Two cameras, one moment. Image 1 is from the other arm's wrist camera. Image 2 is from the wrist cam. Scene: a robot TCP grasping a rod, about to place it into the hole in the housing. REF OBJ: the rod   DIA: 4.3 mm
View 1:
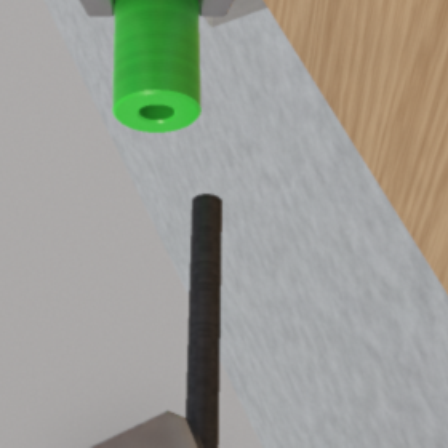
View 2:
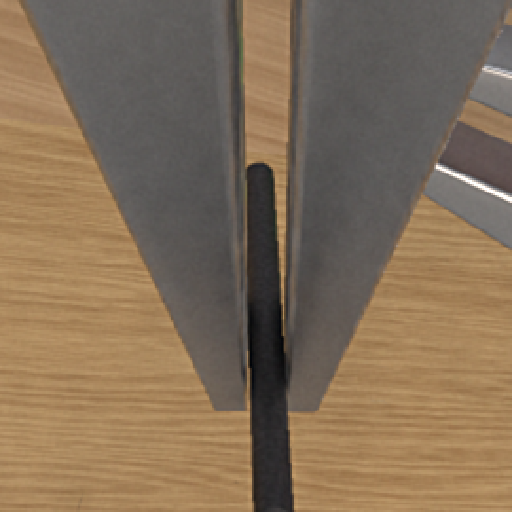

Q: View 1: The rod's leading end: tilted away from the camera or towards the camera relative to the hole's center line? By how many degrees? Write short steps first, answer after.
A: Leading end at (207, 199)
30 mm back along its center line: (202, 418)
If it were straight, that would be at (212, 419)
The difference has a component of 0.8 px towards the camera
At about 2.14 px/mm, that's 0.8 / 2.14 = 0.4 mm
Its rear end leans asin(0.4 / 30) = 1° that way, so its leading end points away from the camera
Final answer: 1 deg away
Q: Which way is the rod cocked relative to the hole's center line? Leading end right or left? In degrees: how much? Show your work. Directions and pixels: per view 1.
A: Leading end at (207, 199)
30 mm back along its center line: (202, 418)
If it were straight, that would be at (212, 419)
The difference has a component of 10.0 px left
At about 7.91 px/mm, that's 10.0 / 7.91 = 1.3 mm
Its rear end leans asin(1.3 / 30) = 2° that way, so its leading end points right
Final answer: 2 deg right
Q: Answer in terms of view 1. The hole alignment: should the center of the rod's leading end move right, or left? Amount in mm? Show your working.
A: Leading end at (207, 199), hole at (156, 114)
Gap along the axis ≈ 4.5 mm
Pushed straight in, it lands at (206, 169)
Its miss has a component of 48.9 px right
Scale that way ≈ 7.36 px/mm
Offset = 48.9 / 7.36 = 6.6 mm
Final answer: 6.6 mm left
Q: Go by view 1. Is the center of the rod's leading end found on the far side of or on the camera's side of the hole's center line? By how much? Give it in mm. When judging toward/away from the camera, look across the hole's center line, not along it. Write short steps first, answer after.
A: View 1: leading end at (207, 199), hole at (156, 114)
View 2: leading end at (258, 174), hole at (389, 157)
Let g be the gap along the axis, d the offset away from view 1's camera, and s the offset to the right in view 1
s ≈ 6.6 mm
In view 1 it looks 11.9 mm out along the axis: 0.89 g + 0.46 d - 0.01 s = 11.9
In view 2 it looks -18.1 mm across the axis (right is positive): -0.87 d - 0.5 s = -18.1
Solving: g = 4.7 mm, d = 17.0 mm
Final answer: 17.0 mm to the far side
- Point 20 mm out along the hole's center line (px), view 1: (156, 260)
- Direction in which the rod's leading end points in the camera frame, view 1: [0.04, -0.82, 0.57]
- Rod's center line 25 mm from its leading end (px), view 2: (263, 277)
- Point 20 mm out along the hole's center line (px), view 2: (399, 239)
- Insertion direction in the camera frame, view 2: [0.00, -0.62, 0.78]
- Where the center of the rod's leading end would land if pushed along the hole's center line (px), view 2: (259, 157)
